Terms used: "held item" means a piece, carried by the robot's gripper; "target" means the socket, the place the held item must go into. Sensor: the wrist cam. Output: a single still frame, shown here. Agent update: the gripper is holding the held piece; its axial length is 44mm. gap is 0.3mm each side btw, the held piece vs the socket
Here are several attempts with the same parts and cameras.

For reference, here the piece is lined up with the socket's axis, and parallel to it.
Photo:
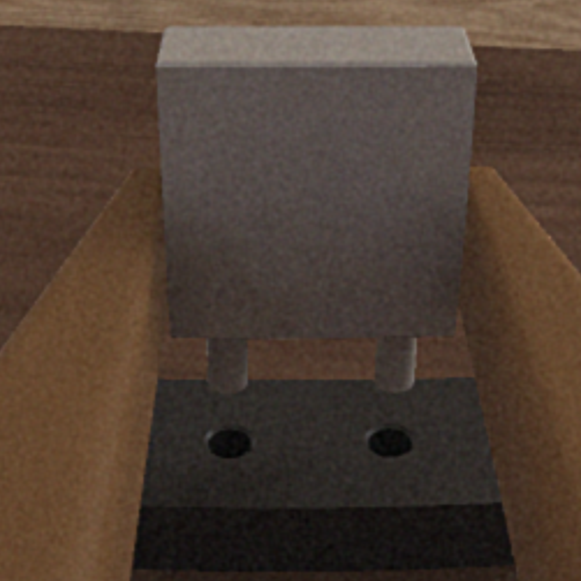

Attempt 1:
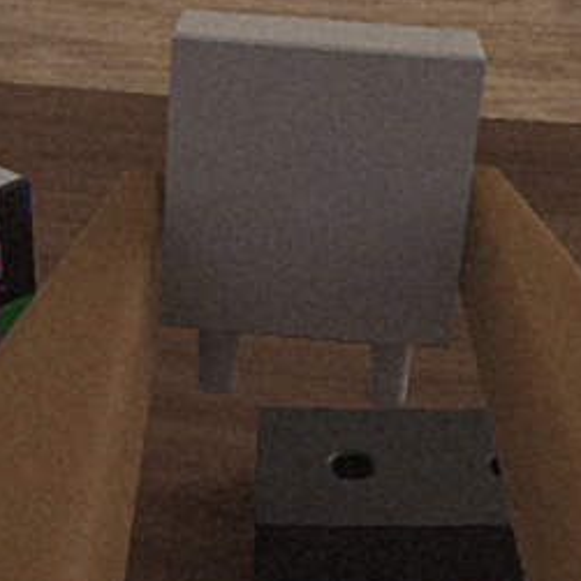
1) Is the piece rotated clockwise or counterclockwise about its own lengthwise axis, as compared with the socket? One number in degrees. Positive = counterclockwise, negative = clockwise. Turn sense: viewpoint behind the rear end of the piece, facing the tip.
-3
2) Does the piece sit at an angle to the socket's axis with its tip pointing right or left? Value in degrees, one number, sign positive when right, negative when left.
-1
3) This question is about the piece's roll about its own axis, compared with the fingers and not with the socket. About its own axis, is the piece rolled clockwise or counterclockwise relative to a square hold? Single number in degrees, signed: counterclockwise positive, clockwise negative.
-3
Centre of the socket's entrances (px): (432, 464)
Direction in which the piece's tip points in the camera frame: [-0.06, 0.96, 0.26]

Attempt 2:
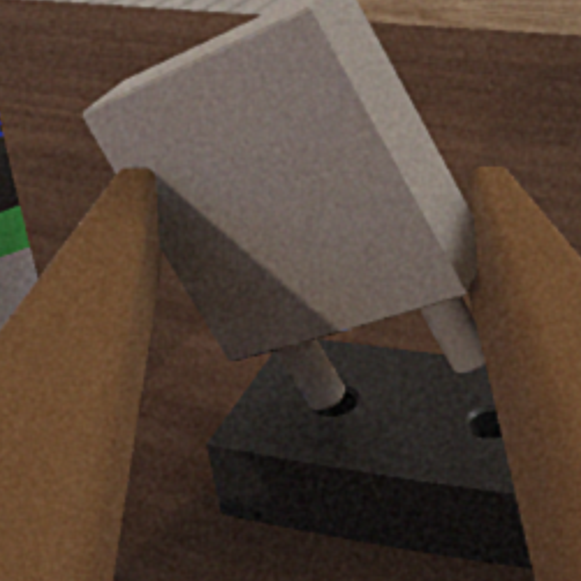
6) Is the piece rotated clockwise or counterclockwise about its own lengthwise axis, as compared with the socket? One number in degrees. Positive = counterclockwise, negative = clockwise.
1
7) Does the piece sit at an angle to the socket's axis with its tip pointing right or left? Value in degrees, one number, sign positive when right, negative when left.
22
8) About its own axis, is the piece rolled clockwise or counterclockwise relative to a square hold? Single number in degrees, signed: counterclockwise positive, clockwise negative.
-26
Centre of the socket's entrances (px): (411, 411)
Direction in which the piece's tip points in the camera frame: [0.48, 0.87, 0.10]

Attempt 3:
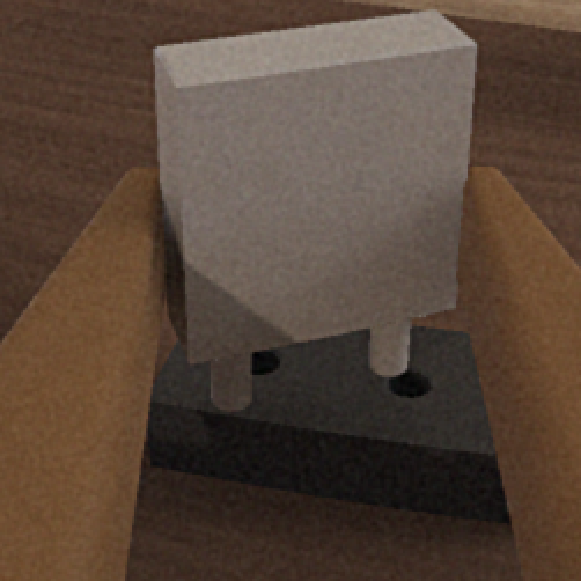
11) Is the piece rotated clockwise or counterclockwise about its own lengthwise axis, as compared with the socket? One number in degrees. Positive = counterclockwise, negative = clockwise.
33
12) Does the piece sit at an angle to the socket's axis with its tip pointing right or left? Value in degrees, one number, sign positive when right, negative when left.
0
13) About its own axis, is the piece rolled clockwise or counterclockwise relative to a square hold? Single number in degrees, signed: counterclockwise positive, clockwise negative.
19
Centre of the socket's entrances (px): (333, 371)
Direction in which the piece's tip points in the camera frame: [0.00, 0.93, 0.37]

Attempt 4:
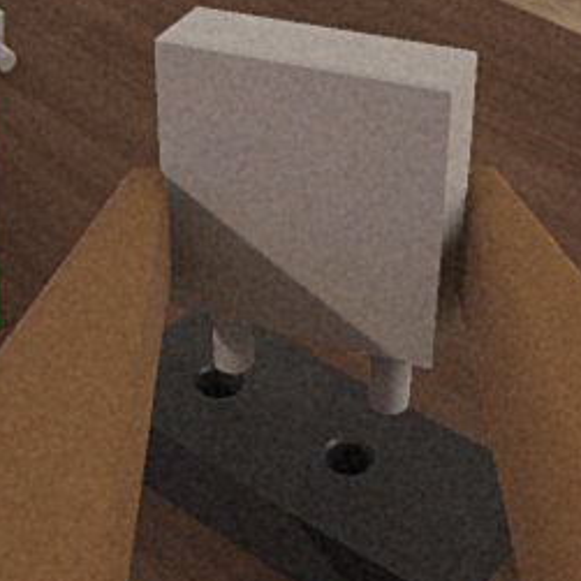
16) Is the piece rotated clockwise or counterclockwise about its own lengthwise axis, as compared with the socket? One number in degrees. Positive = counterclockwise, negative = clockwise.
14
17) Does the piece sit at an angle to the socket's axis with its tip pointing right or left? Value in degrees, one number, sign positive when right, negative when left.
5
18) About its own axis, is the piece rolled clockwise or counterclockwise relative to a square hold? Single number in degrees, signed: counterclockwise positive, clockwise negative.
-23
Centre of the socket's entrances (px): (281, 418)
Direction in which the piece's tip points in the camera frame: [0.00, 0.93, 0.37]

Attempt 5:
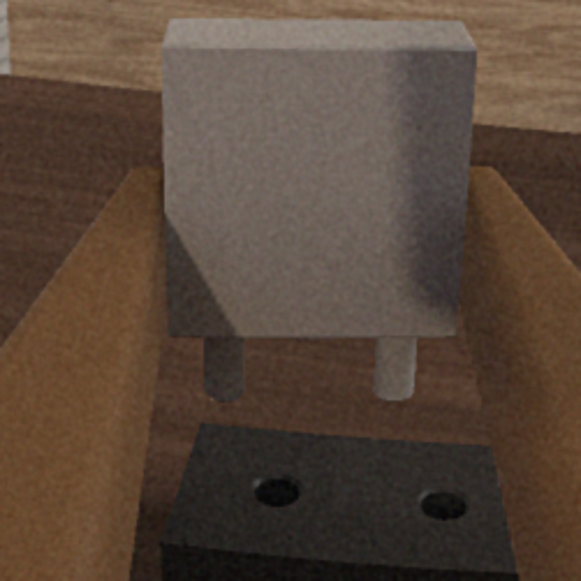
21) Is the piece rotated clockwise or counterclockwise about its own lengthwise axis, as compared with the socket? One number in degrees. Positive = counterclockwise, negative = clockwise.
8
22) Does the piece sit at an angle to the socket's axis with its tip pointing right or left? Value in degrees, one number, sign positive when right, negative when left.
0
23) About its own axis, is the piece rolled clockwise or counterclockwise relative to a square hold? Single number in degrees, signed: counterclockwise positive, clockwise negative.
1
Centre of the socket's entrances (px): (360, 497)
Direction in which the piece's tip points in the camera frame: [-0.01, 0.97, 0.26]

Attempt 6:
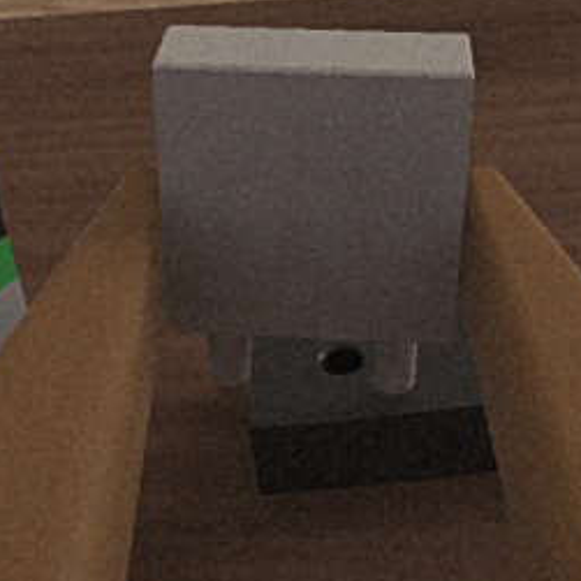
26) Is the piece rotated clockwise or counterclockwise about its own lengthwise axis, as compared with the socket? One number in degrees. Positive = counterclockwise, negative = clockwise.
-5
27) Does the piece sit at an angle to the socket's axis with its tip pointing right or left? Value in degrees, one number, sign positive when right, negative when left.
-7
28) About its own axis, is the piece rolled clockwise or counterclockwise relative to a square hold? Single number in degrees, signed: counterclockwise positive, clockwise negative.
-5
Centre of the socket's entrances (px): (419, 350)
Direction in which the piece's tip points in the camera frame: [0.00, 0.92, 0.40]

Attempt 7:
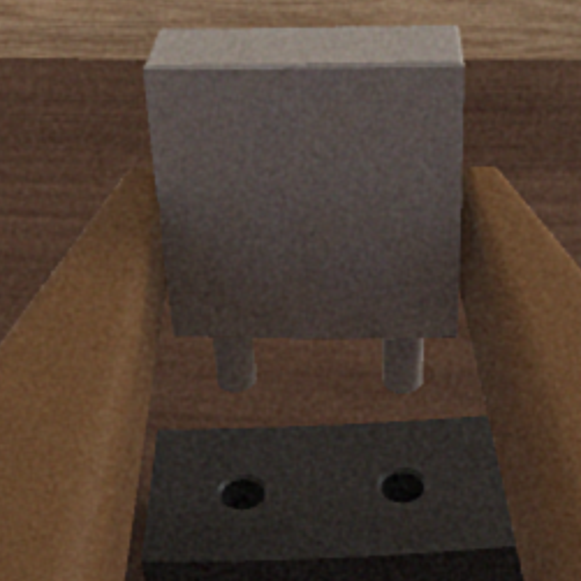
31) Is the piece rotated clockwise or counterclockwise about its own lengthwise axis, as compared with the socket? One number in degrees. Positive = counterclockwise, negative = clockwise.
-4
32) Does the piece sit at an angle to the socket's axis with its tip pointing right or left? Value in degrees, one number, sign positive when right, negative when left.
0
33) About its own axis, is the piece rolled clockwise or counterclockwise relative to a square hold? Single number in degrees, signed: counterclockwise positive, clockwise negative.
-4
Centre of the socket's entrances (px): (322, 489)
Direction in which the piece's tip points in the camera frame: [0.05, 0.93, 0.37]
